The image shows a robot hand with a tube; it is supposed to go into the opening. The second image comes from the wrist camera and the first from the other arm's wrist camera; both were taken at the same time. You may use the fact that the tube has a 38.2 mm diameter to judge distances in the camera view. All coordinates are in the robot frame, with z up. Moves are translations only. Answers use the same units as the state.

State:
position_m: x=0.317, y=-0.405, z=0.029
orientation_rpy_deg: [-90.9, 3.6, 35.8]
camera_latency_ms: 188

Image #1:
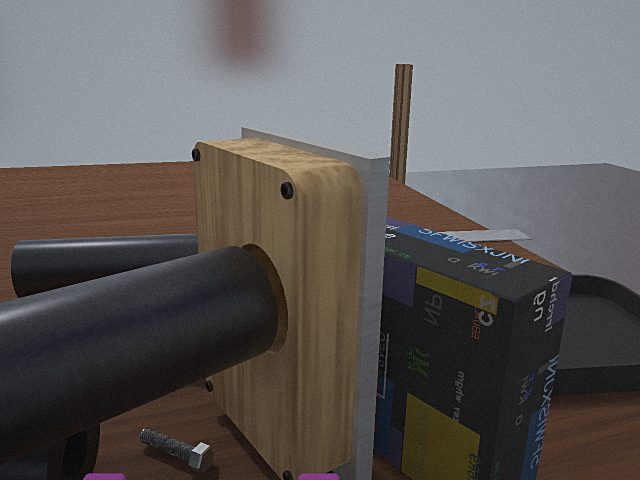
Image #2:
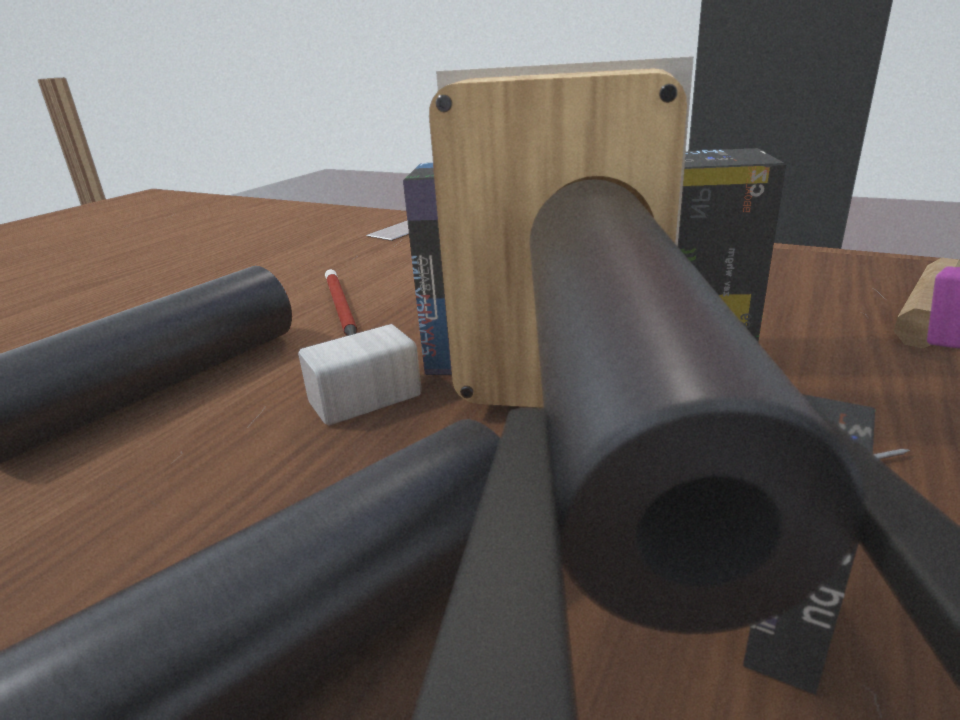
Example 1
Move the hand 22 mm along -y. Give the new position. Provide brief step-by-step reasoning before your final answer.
Now at x=0.317, y=-0.405, z=0.029
Move by x=0.000, y=-0.022, z=0.000
x: 0.317 + 0.000 = 0.317
y: -0.405 - 0.022 = -0.427
z: 0.029 + 0.000 = 0.029
Answer: x=0.317, y=-0.427, z=0.029
